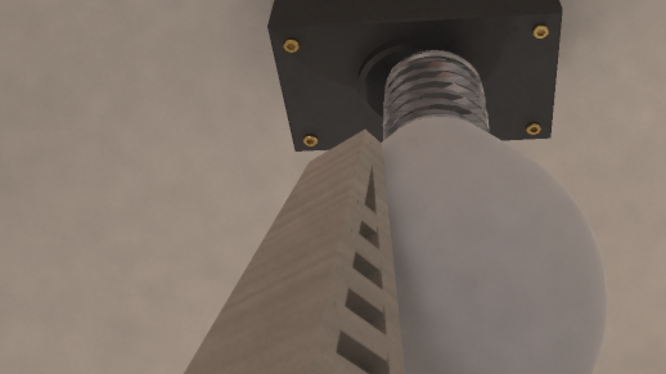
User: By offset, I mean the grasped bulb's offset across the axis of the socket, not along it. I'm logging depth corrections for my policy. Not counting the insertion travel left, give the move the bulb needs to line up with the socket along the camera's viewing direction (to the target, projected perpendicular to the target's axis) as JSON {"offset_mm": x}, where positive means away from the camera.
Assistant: {"offset_mm": 3.4}
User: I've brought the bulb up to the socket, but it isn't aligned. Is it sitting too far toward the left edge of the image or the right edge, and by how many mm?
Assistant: The right edge, 5.3 mm
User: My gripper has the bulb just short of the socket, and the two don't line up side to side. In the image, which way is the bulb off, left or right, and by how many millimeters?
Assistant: Right, 5.3 mm
